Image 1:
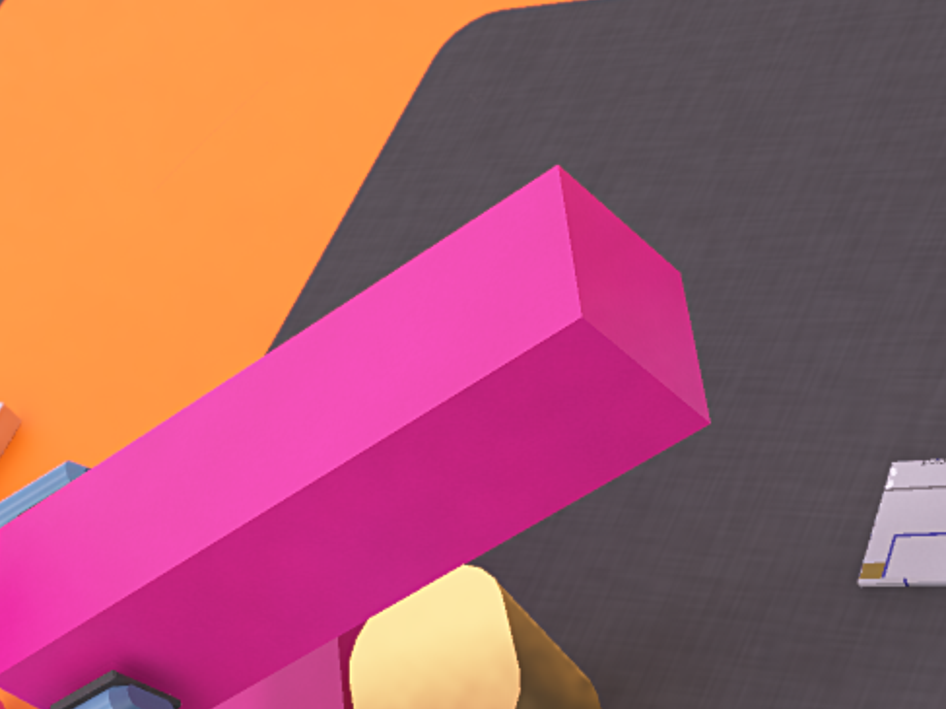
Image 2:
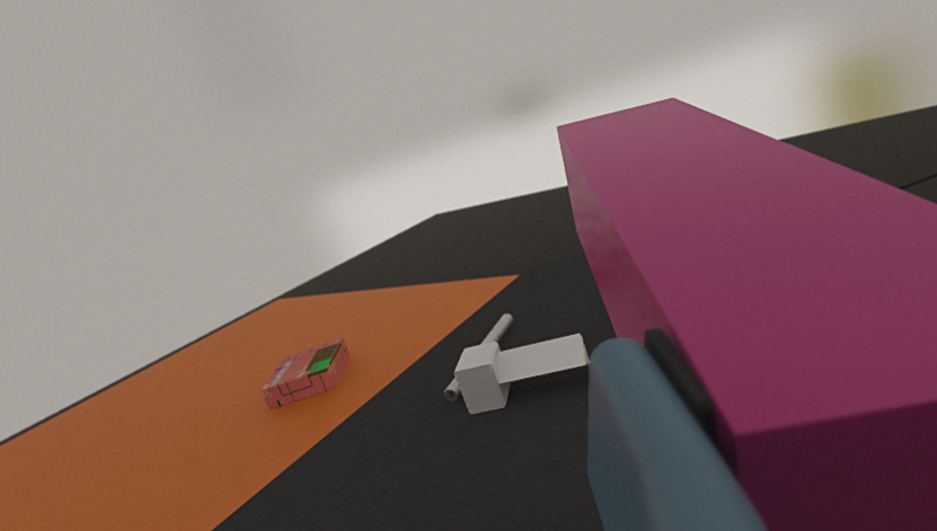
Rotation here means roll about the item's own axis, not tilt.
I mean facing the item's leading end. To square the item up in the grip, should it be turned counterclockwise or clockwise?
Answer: counterclockwise
